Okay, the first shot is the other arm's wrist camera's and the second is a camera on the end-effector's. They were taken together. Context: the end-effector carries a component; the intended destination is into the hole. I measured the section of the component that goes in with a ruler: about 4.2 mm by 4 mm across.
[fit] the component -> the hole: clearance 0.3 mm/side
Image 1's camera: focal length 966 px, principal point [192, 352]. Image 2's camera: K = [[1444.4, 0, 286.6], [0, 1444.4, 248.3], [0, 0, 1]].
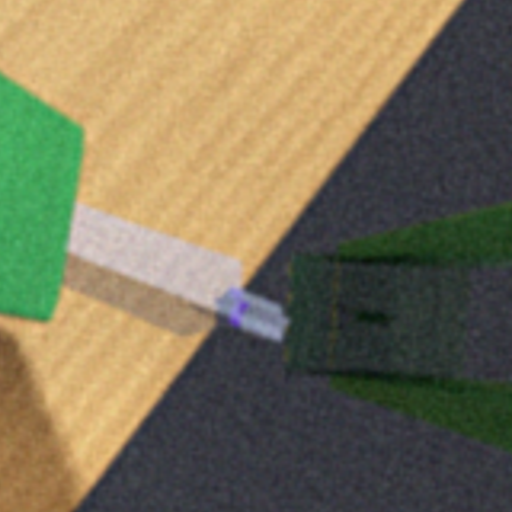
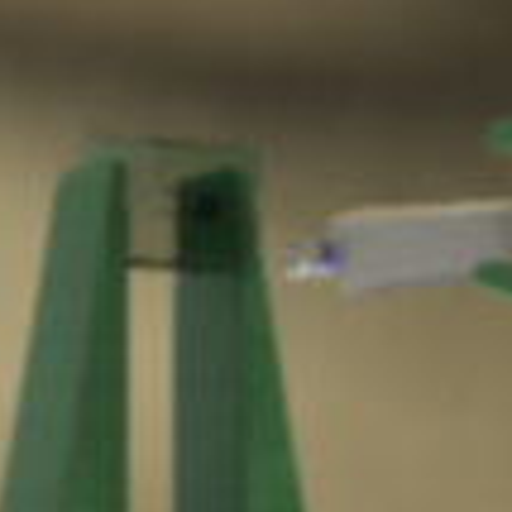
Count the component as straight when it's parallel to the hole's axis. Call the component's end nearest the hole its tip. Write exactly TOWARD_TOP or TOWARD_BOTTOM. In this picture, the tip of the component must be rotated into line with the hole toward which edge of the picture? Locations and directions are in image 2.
TOWARD_TOP

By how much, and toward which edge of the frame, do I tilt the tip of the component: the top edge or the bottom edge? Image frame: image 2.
9.9° toward the top edge

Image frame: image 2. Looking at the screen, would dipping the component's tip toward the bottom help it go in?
No

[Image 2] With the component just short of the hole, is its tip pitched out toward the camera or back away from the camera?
Out toward the camera

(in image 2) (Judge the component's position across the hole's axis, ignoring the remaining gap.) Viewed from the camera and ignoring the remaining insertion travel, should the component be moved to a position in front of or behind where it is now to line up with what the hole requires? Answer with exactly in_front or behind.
behind

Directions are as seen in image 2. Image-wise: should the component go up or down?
Up
